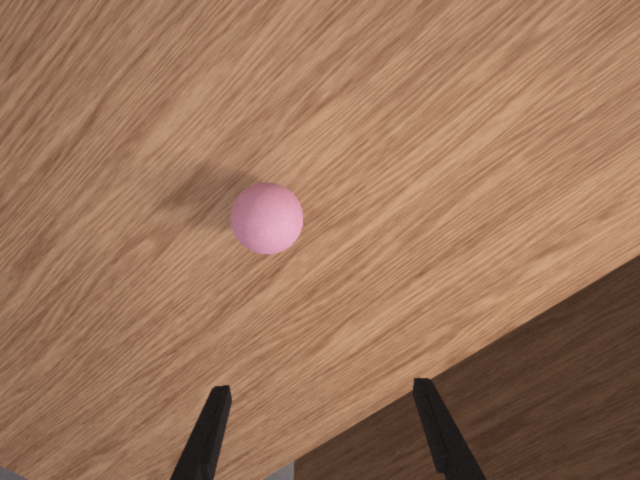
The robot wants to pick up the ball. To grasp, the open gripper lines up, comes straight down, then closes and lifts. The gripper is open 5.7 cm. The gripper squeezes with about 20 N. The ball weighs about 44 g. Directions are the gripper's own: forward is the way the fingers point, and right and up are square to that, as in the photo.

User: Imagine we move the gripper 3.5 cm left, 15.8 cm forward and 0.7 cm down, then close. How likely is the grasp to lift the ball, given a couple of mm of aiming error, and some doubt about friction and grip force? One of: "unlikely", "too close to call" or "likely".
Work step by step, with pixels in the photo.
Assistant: Open fingertips: (226, 223) and (306, 220)
Their height above the table: 3.1 cm
Way in: clear.
The fingers overlap it by 2.1 cm from their tips.
Width at the pads: 5.0 cm
Once gripped, the pads press on it about 10° from head-on.
Weight: about 44 g
Center of mass: (267, 218), 0.2 cm horizontally from the middle of where it's gripped
The pads can hold that.
Answer: likely
